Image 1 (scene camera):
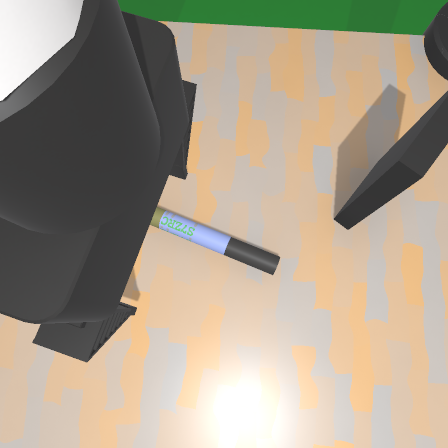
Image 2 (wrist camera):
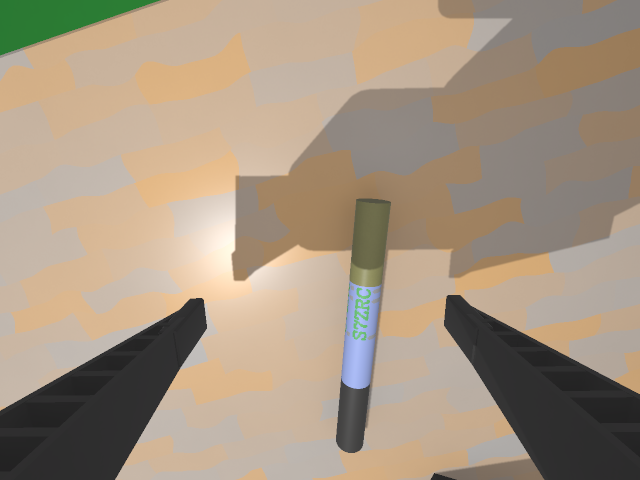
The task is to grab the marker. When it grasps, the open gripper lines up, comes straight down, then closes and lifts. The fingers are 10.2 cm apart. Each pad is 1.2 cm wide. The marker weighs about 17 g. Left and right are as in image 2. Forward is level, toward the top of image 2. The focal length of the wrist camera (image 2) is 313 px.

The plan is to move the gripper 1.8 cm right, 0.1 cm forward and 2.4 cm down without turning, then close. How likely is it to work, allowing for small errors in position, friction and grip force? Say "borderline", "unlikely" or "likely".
borderline

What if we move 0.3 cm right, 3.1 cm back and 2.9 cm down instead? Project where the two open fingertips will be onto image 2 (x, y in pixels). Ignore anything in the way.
[236, 338] and [424, 336]

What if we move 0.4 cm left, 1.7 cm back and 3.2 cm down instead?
[221, 312] and [410, 310]

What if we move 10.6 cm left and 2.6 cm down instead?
[19, 287] and [217, 285]

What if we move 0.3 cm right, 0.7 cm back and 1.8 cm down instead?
[226, 308] and [436, 306]
